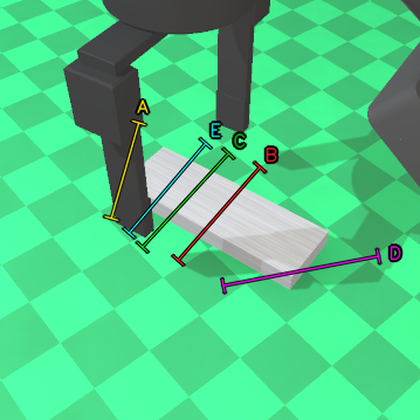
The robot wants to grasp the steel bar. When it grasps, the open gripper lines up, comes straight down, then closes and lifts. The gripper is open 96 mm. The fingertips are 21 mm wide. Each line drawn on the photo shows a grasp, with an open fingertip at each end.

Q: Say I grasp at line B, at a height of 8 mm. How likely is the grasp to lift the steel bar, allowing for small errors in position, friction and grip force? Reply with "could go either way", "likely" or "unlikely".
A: likely
